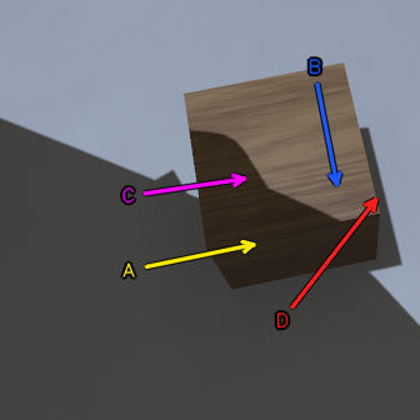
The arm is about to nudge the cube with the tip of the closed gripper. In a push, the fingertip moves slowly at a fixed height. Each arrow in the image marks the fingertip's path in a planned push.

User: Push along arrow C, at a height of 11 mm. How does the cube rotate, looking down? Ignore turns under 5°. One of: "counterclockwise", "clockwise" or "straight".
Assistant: clockwise

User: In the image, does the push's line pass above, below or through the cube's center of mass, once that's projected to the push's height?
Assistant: Above it

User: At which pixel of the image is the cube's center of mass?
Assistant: [285, 181]

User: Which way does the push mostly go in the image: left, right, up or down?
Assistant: right

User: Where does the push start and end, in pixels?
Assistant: From [145, 193] to [243, 178]
